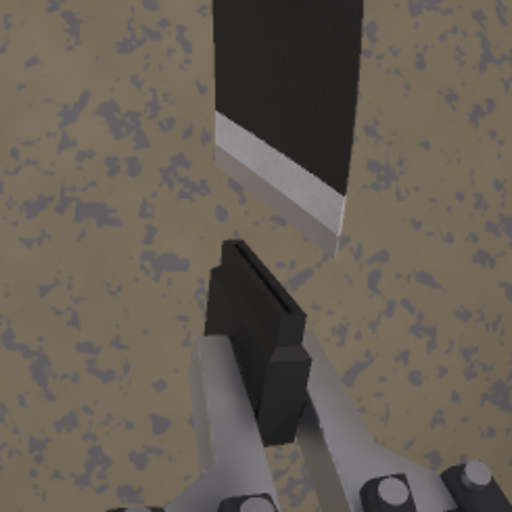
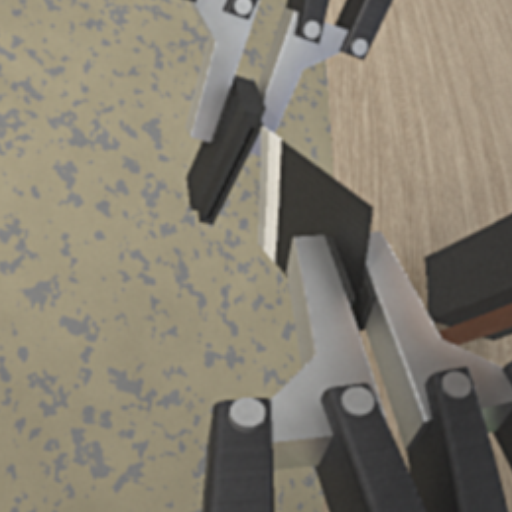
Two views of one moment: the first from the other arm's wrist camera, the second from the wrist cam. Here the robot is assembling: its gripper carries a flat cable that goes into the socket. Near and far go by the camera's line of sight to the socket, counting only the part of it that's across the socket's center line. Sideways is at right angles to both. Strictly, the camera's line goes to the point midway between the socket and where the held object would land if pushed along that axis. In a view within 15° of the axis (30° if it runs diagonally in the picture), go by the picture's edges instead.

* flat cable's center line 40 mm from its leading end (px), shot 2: [348, 272]
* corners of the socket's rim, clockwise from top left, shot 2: [251, 129], [254, 130], [210, 218], [207, 217]
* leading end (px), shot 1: [270, 206]

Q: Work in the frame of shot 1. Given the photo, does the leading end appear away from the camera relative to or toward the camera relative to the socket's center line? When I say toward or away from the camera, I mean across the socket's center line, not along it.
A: toward
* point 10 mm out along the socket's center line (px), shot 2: [235, 200]
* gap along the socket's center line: 14.0 mm
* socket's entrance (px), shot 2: [230, 176]

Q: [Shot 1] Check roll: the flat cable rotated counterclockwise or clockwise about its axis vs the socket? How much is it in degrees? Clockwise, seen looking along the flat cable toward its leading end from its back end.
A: counterclockwise, 19°

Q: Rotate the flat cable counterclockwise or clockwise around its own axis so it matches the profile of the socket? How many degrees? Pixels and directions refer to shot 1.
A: clockwise, 19°
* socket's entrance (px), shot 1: [259, 272]

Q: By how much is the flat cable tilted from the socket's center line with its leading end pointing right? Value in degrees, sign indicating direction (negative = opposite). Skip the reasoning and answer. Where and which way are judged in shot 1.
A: 1
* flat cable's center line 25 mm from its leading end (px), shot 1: [277, 46]
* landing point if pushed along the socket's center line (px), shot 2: [251, 153]
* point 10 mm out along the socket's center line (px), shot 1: [265, 215]
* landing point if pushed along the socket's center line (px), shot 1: [260, 292]

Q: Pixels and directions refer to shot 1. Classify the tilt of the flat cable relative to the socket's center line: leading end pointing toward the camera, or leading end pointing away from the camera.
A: away
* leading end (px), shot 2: [260, 187]

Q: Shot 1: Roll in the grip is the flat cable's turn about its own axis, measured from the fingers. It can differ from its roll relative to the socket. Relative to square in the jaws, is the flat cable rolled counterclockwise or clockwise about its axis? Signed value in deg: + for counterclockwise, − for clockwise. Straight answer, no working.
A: 1
